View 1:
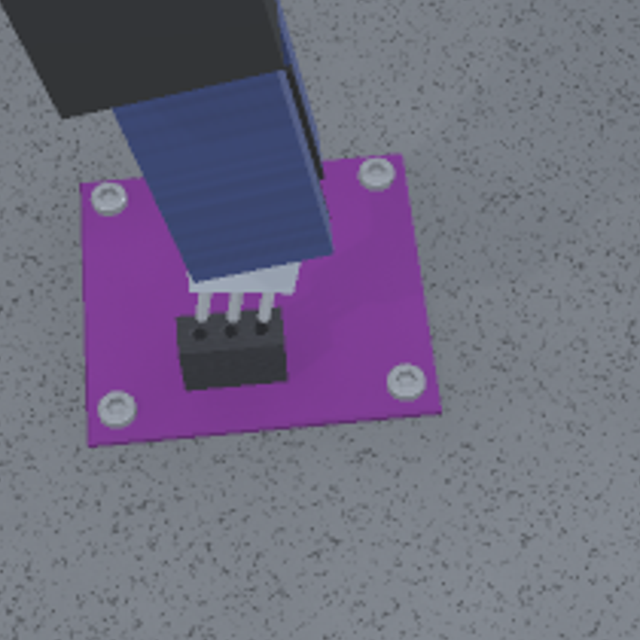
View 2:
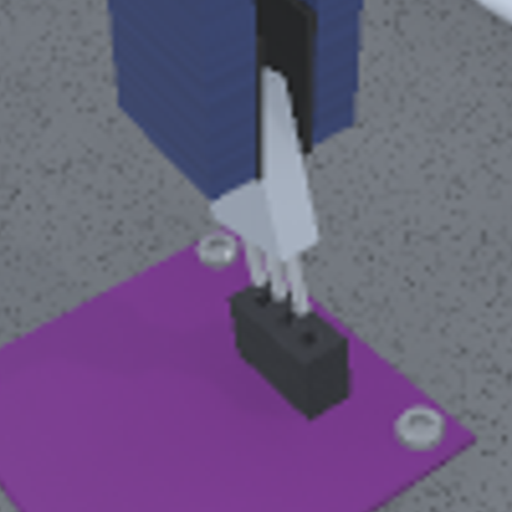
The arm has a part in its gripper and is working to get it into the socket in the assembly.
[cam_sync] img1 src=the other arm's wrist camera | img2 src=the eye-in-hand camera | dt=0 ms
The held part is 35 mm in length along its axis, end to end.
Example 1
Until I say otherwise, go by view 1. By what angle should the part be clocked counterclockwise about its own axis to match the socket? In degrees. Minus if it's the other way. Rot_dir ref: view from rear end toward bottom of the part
-0.4
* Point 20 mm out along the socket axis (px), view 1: (220, 257)
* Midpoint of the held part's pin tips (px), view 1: (232, 317)
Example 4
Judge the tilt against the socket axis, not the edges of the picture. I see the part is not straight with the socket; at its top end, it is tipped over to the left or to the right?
It is tipped to the right.
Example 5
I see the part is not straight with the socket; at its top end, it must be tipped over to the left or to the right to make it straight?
It must be tipped to the left.
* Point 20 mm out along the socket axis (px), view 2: (272, 208)
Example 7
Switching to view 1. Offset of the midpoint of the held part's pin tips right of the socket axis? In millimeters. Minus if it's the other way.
0.8
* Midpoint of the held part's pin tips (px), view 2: (280, 295)
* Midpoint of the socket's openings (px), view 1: (230, 330)
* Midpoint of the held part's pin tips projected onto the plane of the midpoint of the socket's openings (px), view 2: (283, 314)
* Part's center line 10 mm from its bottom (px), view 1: (239, 280)
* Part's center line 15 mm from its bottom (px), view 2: (259, 204)
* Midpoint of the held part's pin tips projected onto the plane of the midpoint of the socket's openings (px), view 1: (234, 330)
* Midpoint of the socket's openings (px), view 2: (286, 317)
